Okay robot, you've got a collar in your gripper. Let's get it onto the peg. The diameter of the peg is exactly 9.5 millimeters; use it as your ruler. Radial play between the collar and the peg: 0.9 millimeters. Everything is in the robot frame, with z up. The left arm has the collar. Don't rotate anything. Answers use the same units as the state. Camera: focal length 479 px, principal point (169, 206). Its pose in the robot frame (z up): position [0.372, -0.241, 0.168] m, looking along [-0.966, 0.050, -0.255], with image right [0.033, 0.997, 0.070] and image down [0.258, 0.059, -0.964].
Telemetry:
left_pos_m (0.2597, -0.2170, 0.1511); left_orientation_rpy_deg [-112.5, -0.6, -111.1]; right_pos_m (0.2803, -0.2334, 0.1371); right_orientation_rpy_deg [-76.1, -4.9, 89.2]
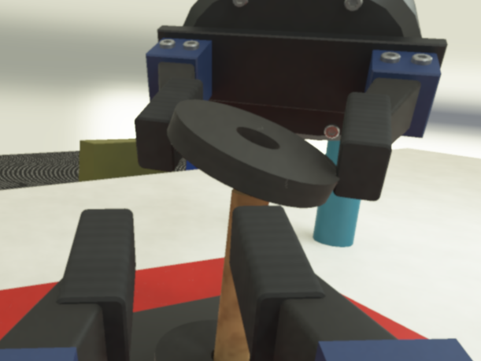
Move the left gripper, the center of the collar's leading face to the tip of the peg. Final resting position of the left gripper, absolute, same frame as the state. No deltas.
(0.2598, -0.2153, 0.1433)
